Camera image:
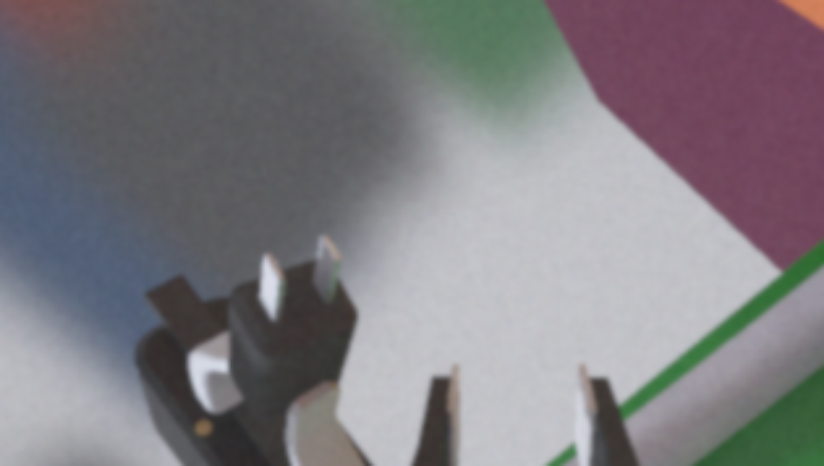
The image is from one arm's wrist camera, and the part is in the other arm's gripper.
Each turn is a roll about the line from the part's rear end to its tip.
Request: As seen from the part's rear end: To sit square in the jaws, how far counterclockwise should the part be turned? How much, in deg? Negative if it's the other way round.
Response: -8
